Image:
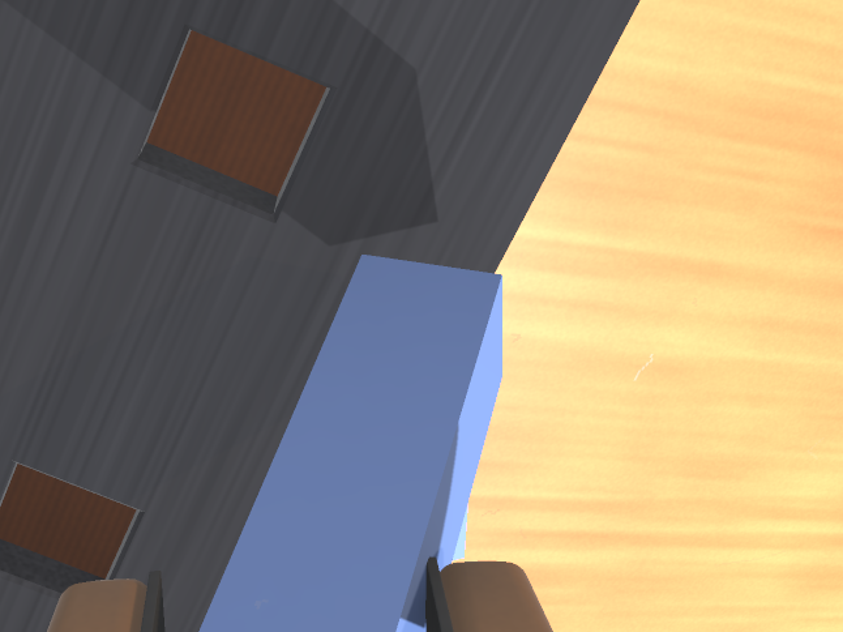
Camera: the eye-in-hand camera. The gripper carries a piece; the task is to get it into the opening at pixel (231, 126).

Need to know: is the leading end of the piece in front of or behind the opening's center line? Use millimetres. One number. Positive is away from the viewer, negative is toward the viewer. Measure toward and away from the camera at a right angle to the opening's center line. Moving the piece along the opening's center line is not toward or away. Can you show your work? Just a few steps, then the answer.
Tip at (433,316), opening at (231,126)
Gap along the axis ≈ 11.2 mm
Pushed straight in, it lands at (431,261)
Its miss has a component of 107.1 px away from the viewer
Scale that way ≈ 9.48 px/mm
Offset = 107.1 / 9.48 = 11.3 mm
Answer: 11.3
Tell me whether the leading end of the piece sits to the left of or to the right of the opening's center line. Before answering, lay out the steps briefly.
Tip at (433,316), opening at (231,126)
Gap along the axis ≈ 11.2 mm
Pushed straight in, it lands at (431,261)
Its miss has a component of 216.0 px to the right
Scale that way ≈ 10.31 px/mm
Offset = 216.0 / 10.31 = 21.0 mm
Answer: Right
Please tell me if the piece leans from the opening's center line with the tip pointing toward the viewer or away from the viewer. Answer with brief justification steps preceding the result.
Tip at (433,316)
30 mm back along its center line: (335,597)
If it were straight, that would be at (441,527)
The difference has a component of 103.4 px away from the viewer
At about 11.64 px/mm, that's 103.4 / 11.64 = 8.9 mm
Its tail end leans asin(8.9 / 30) = 17° that way, so its tip points toward the viewer
Answer: Toward
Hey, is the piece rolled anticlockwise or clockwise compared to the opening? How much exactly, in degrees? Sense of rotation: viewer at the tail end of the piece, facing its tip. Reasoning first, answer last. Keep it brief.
Across its tip, its midline runs from (366,306) to (502,327)
Matched to the opening, that would run from (370,285) to (495,348)
So it's rolled about 25° anticlockwise
Answer: Anticlockwise, 25 degrees
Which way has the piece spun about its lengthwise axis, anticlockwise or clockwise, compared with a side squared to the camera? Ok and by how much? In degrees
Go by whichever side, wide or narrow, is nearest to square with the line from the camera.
Anticlockwise, 15 degrees
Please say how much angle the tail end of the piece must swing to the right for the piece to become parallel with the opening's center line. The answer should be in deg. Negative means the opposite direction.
12
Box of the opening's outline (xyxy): [136, 30, 329, 217]
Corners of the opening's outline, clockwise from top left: (188,30), (329,90), (272,217), (136,161)
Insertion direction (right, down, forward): [0.07, -0.35, 0.93]
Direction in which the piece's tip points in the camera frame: [0.30, -0.57, 0.76]
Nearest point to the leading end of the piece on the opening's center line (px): (215,170)
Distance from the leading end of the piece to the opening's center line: 23.8 mm
